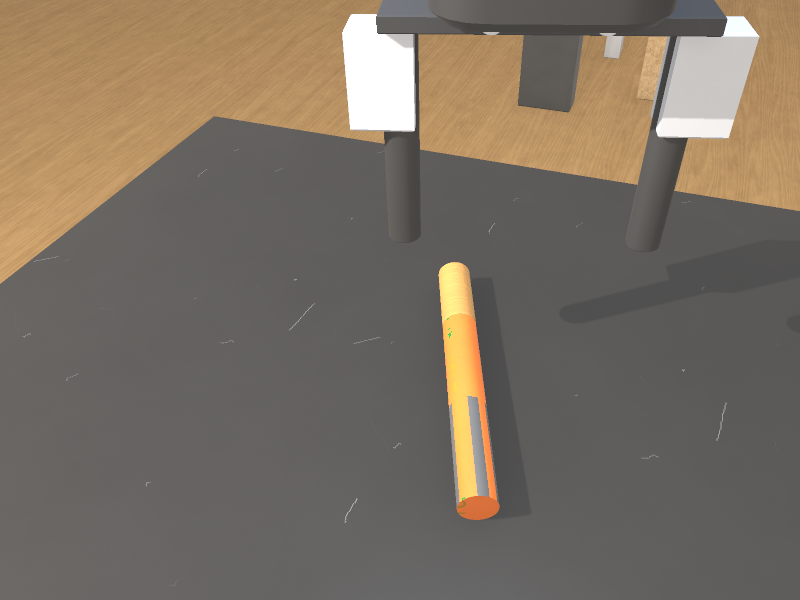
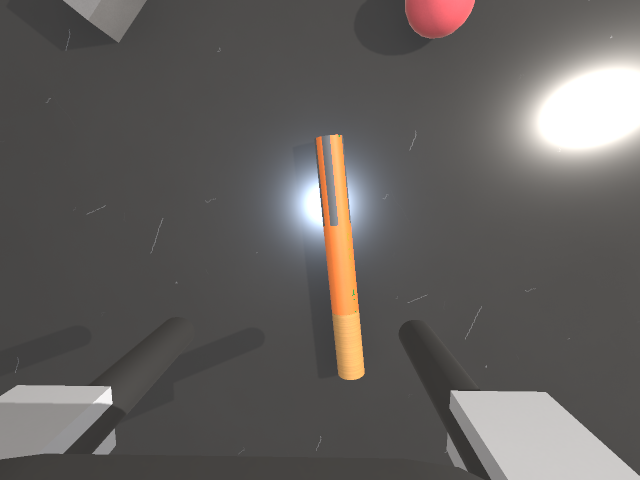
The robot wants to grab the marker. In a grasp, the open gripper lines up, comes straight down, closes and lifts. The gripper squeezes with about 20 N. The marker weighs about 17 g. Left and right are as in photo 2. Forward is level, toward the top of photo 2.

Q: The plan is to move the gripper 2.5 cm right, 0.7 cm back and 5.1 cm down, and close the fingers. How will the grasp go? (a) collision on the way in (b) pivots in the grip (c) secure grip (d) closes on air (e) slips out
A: d

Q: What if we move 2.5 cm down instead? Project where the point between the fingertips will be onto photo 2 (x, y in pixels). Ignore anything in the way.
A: (300, 309)

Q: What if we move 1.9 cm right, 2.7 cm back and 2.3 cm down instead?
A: (340, 365)

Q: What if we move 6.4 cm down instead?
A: (304, 287)

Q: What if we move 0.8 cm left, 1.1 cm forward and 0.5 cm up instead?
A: (273, 311)

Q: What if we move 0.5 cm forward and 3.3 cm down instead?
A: (301, 294)

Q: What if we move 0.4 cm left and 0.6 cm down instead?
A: (288, 326)

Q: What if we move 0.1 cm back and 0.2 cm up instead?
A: (296, 335)

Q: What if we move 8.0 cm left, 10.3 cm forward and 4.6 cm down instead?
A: (140, 96)
